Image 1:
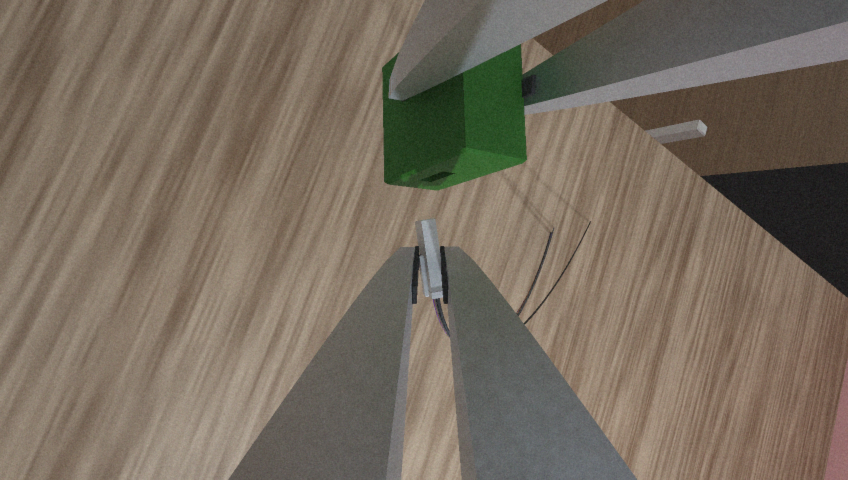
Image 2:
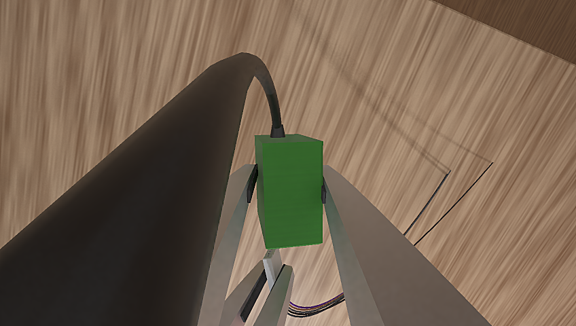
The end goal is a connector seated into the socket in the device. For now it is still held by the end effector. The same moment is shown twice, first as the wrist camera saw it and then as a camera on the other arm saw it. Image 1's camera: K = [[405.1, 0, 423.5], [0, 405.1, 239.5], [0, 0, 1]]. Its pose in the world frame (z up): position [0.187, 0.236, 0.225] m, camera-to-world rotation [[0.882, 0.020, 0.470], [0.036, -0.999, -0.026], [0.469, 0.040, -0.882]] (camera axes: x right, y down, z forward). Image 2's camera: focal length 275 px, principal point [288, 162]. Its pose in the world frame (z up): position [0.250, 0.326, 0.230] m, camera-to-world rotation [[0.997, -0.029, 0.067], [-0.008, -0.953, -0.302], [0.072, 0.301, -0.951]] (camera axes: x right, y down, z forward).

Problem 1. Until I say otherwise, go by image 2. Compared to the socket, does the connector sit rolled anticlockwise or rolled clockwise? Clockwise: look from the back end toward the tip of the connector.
anticlockwise

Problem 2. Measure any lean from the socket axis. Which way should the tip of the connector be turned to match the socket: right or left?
Right

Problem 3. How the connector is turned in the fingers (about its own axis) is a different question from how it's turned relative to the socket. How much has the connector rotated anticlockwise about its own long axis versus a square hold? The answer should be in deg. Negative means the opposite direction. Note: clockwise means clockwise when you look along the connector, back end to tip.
-11

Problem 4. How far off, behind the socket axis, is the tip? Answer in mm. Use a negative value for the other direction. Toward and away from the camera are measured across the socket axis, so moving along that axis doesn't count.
0.0
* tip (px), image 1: [424, 219]
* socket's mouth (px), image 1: [436, 176]
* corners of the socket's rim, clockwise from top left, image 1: [419, 180], [442, 171], [455, 173], [431, 182]
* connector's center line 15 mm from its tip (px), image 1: [431, 265]
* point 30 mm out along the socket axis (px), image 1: [439, 266]
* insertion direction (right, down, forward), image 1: [-0.03, -1.00, 0.09]
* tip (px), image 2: [270, 251]
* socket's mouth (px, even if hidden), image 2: [279, 223]
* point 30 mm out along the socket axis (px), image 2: [281, 277]
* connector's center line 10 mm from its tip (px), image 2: [274, 268]
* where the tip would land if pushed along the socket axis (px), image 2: [269, 224]
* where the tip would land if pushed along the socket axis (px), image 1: [423, 175]

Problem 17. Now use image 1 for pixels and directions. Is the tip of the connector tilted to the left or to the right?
The tip is tilted to the left.

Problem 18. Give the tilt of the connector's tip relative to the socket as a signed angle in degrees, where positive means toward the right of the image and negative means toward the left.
-7°
